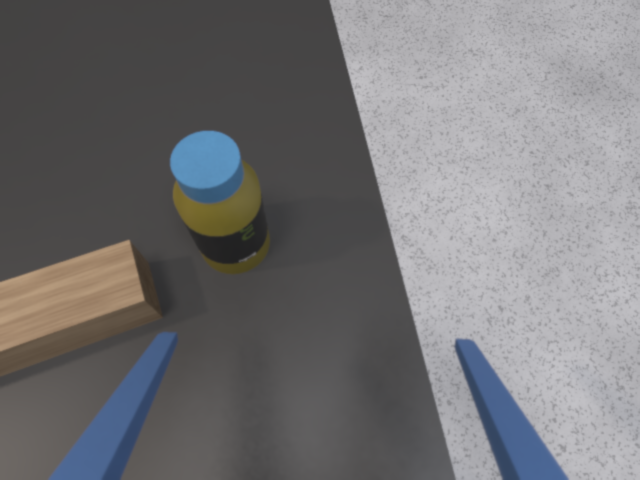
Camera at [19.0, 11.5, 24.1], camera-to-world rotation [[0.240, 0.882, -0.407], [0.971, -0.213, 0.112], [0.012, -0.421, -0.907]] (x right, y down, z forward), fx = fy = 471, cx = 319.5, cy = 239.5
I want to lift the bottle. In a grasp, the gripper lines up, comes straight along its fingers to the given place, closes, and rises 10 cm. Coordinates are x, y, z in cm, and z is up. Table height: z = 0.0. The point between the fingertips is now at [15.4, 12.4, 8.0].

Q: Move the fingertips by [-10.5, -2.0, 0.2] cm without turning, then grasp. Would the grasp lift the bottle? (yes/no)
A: no

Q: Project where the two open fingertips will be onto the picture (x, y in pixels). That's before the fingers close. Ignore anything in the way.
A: [98, 107] and [322, 113]

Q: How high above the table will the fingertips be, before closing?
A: 8.2 cm
